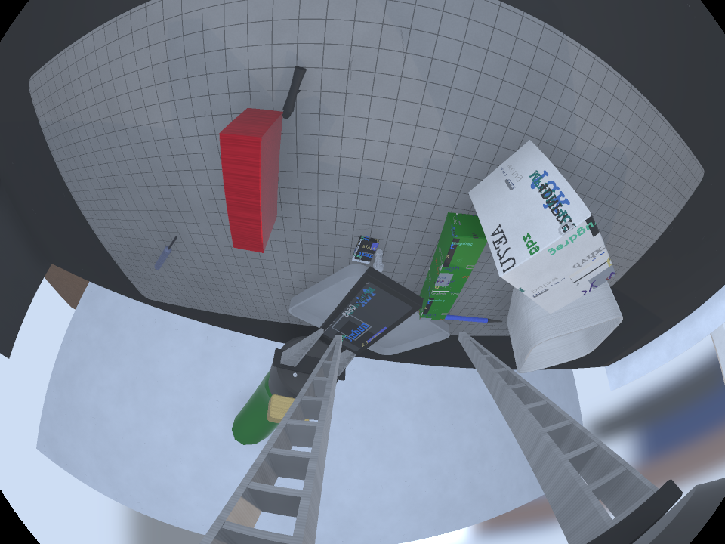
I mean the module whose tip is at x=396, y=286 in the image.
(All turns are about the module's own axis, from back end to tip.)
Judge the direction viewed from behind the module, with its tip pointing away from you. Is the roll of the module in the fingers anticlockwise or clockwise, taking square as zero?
anticlockwise
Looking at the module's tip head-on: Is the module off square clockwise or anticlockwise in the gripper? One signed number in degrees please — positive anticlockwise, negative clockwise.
-17
